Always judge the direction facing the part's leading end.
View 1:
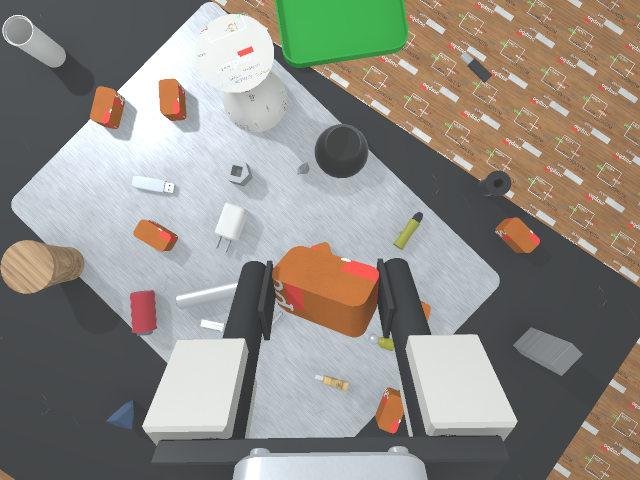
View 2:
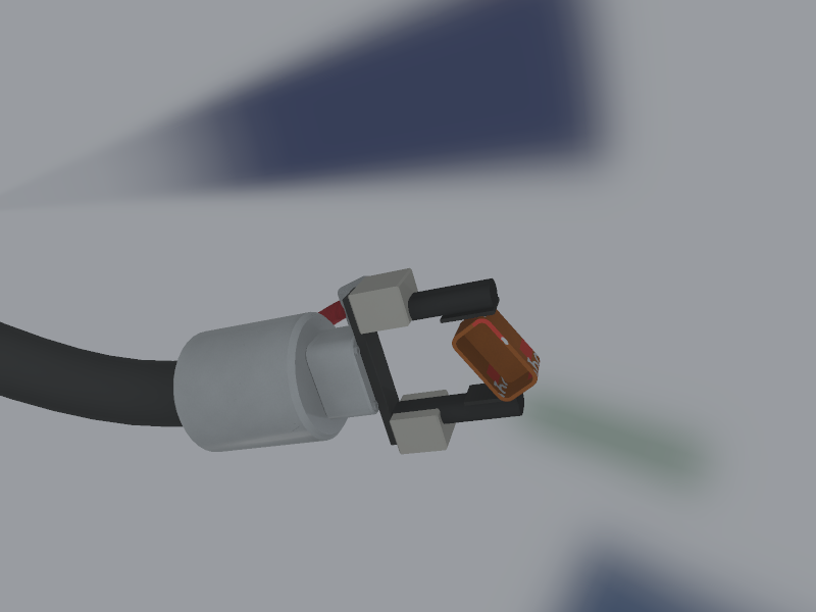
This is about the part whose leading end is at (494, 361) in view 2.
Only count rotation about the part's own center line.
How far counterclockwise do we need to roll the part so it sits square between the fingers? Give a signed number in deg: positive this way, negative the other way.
-27.8
